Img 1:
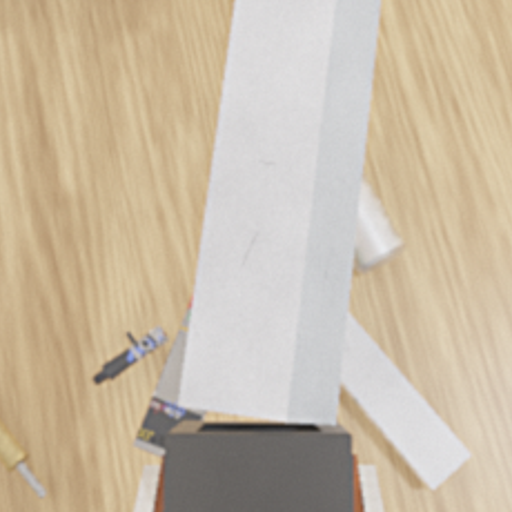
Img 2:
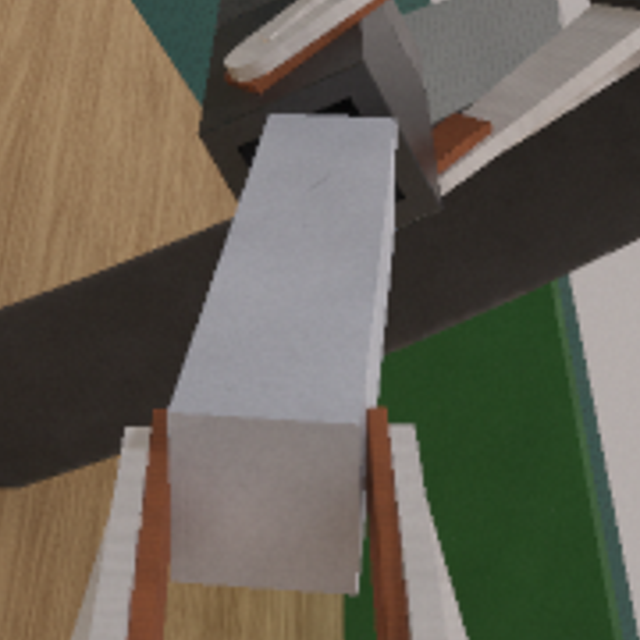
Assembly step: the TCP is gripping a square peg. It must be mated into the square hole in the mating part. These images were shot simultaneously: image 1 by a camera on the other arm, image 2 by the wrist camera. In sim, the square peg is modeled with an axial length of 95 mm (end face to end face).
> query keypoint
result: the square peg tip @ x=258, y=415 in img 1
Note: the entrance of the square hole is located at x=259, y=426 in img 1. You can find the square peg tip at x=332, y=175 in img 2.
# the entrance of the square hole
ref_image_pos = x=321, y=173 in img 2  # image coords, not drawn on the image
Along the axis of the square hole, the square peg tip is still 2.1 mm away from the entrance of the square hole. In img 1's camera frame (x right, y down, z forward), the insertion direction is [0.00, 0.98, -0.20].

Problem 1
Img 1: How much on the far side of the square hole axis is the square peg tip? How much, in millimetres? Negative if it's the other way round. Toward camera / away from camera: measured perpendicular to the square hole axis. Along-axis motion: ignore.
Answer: -1.9
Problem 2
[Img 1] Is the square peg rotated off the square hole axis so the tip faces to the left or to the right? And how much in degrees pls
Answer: Left, 7 deg
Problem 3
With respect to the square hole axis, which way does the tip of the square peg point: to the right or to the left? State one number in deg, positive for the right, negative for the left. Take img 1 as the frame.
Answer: -7
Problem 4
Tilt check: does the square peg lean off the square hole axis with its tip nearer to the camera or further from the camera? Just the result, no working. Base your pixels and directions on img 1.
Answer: Nearer
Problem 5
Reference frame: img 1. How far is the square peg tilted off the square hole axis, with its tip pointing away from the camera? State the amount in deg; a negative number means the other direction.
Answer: -2
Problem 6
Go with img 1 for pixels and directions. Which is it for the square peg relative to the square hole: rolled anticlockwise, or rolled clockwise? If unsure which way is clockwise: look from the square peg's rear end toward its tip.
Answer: Clockwise
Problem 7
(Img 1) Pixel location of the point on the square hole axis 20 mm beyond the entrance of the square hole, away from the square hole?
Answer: x=259, y=314
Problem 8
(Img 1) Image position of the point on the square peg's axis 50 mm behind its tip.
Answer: x=291, y=147
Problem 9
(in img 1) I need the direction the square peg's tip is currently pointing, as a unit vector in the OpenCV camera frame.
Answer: [-0.12, 0.97, -0.23]
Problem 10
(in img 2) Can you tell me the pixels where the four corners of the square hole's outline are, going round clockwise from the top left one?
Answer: x=236, y=147, x=350, y=96, x=405, y=198, x=293, y=247
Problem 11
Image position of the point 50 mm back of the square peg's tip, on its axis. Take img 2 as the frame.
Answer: x=303, y=313
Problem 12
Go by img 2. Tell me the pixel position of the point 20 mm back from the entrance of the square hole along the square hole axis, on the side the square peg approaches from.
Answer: x=321, y=232
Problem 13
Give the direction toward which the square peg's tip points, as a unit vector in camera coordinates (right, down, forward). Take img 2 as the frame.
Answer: [0.11, -0.23, 0.97]
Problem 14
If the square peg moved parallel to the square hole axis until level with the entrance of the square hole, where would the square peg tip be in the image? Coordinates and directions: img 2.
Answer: x=332, y=169
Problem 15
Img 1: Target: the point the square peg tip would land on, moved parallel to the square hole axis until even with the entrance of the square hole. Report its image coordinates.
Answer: x=258, y=427
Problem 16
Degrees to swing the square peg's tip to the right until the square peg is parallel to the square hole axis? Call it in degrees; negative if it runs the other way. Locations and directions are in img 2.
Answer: -5
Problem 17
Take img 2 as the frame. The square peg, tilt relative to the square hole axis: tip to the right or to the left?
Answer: Right
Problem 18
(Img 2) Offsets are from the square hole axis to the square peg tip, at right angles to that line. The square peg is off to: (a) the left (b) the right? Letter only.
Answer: b
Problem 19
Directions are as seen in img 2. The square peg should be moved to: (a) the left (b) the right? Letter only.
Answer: a
